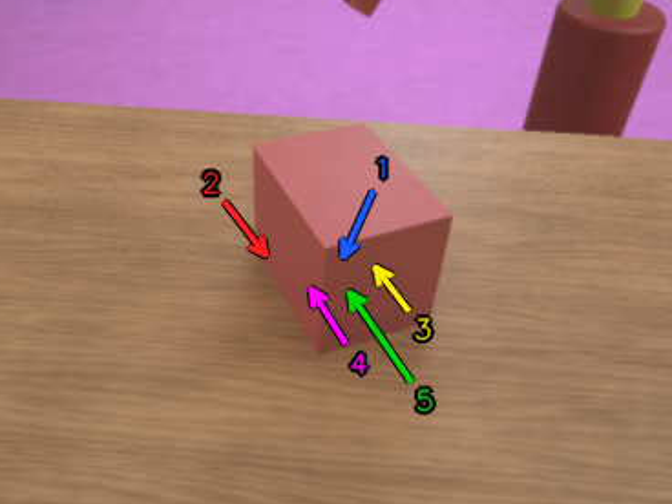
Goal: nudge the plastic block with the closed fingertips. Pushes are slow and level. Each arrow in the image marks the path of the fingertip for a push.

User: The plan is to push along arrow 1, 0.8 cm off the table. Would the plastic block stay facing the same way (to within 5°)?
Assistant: No.
